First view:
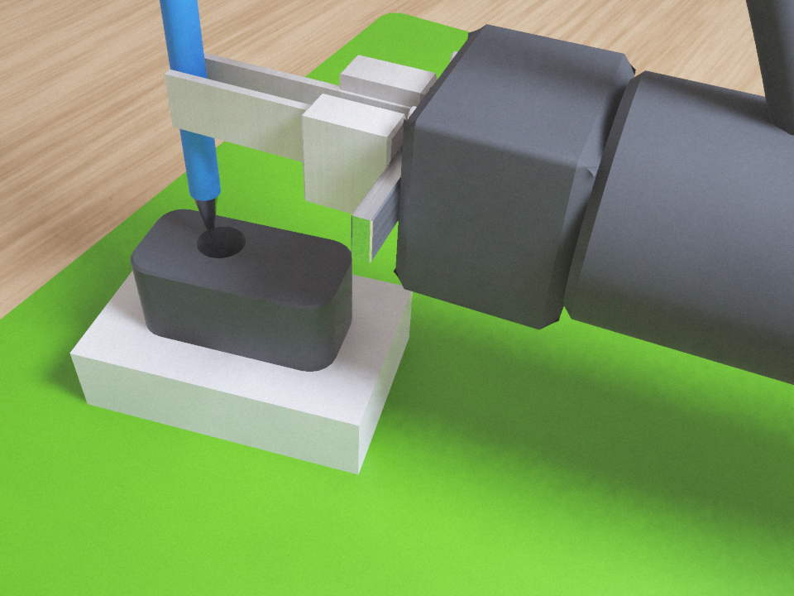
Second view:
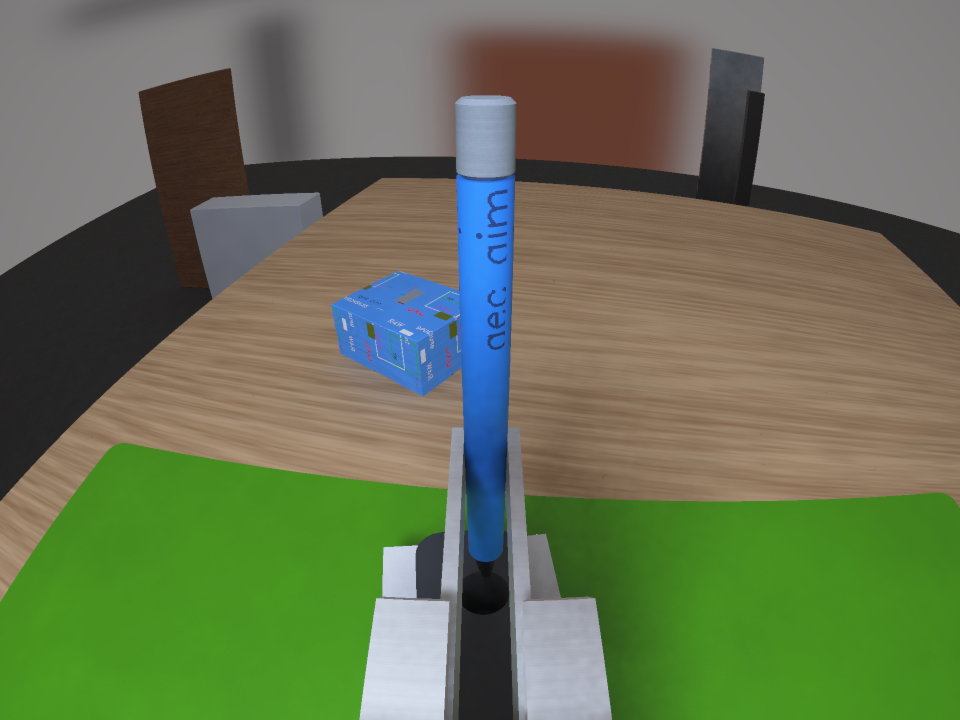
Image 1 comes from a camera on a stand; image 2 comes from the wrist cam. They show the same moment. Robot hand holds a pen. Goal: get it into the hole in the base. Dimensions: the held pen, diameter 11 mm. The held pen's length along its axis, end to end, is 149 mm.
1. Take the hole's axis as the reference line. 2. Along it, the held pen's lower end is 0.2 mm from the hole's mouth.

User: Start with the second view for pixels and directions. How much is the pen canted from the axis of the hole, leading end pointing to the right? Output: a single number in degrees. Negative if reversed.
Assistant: -1

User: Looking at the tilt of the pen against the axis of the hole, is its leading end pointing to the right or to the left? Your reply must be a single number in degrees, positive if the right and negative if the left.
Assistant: -1

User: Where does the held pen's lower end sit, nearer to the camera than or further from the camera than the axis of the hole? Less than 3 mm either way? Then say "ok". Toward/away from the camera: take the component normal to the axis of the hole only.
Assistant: Further

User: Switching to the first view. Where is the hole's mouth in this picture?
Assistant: (221, 242)

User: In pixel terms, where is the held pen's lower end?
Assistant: (211, 237)

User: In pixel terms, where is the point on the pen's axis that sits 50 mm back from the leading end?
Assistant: (195, 119)

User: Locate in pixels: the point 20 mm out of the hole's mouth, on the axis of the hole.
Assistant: (215, 198)

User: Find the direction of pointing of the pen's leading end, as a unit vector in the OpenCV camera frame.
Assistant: [-0.04, 0.72, 0.69]

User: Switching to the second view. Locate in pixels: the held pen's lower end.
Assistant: (485, 581)

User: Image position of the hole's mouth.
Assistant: (483, 592)

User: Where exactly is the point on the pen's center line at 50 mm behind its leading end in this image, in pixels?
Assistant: (485, 488)

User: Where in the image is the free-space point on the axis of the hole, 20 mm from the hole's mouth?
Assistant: (482, 561)

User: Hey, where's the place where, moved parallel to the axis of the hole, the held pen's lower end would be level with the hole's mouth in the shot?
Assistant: (485, 581)

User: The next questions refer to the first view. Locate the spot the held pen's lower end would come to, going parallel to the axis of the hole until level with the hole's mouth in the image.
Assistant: (211, 237)
